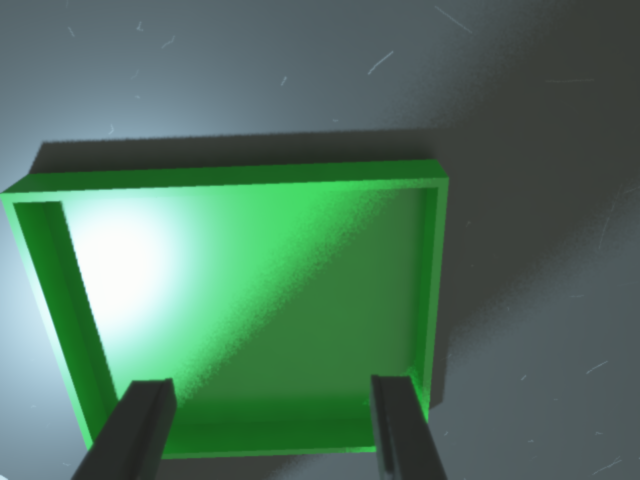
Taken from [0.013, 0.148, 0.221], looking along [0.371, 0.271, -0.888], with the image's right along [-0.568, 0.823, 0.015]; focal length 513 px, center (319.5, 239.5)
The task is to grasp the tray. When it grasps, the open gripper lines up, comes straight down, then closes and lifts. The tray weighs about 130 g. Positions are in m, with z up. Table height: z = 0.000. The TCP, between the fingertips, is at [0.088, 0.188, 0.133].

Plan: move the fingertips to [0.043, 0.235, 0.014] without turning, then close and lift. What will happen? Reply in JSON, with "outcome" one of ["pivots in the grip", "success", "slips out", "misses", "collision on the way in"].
{"outcome": "collision on the way in"}

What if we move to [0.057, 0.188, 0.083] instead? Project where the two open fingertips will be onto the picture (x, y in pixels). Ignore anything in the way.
[265, 199] and [415, 197]

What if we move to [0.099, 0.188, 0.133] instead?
[153, 420] and [340, 417]

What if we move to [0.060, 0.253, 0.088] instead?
[432, 320] and [569, 318]

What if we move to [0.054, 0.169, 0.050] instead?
[231, 128] and [361, 126]

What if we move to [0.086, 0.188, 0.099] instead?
[206, 300] and [359, 298]

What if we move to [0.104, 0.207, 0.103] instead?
[230, 378] and [376, 375]

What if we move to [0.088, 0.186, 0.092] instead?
[203, 287] and [351, 285]
